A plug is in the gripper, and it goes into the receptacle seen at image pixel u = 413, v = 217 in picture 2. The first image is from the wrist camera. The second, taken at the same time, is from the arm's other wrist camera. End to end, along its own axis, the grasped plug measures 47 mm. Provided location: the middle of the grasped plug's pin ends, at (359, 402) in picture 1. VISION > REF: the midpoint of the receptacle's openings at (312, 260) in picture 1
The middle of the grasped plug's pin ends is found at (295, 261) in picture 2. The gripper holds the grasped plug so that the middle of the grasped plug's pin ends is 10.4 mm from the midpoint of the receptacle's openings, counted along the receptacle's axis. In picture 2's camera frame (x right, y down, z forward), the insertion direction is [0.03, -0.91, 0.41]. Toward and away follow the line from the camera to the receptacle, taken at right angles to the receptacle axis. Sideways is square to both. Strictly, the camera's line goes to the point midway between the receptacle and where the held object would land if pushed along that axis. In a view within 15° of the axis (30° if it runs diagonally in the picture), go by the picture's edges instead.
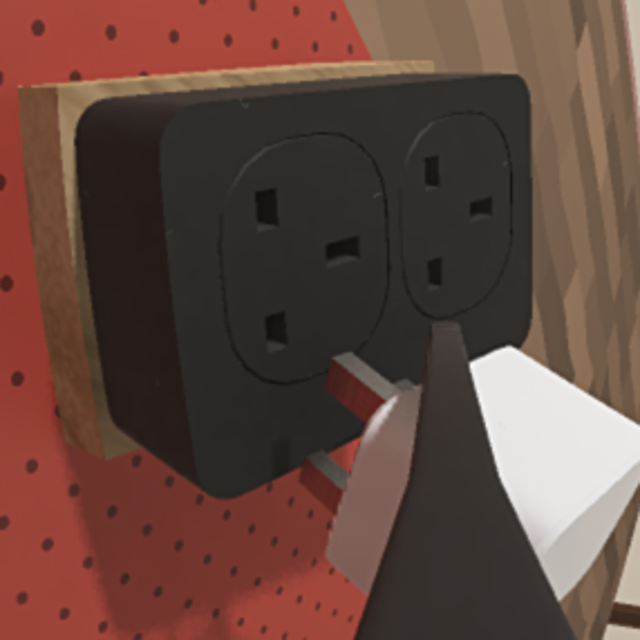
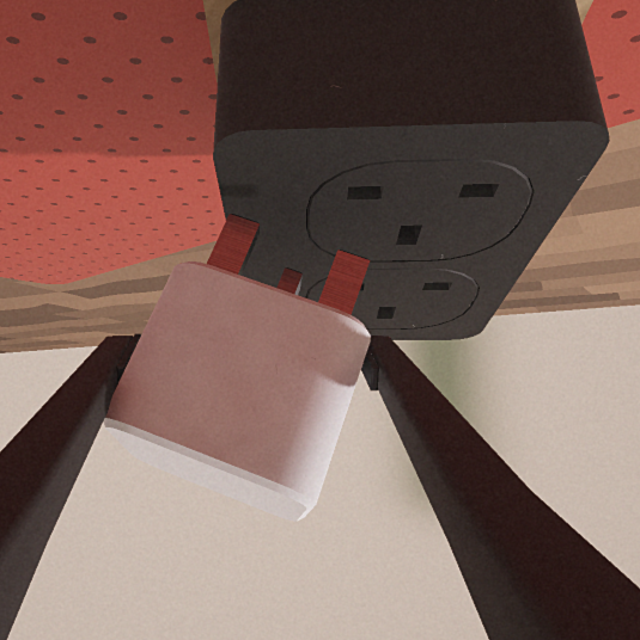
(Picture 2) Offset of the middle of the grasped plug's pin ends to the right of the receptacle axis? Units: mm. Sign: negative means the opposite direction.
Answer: -24.7
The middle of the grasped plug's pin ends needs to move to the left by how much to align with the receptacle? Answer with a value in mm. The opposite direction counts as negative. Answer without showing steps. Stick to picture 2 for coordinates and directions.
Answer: -24.7
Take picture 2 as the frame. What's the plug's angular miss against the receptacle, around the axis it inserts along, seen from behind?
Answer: 4.5 degrees clockwise
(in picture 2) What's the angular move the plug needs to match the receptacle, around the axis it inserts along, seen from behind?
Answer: 4.5 degrees counterclockwise
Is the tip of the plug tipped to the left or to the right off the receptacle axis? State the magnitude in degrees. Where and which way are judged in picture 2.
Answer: 19.5 degrees right
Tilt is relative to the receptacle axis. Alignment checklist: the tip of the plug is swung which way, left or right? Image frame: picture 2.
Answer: right
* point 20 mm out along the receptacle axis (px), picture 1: (394, 281)
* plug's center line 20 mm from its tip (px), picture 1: (442, 468)
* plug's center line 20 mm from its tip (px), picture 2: (261, 347)
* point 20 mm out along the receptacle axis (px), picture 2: (421, 303)
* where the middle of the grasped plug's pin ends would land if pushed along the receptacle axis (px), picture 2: (295, 218)
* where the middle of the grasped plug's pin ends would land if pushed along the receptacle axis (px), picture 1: (320, 386)
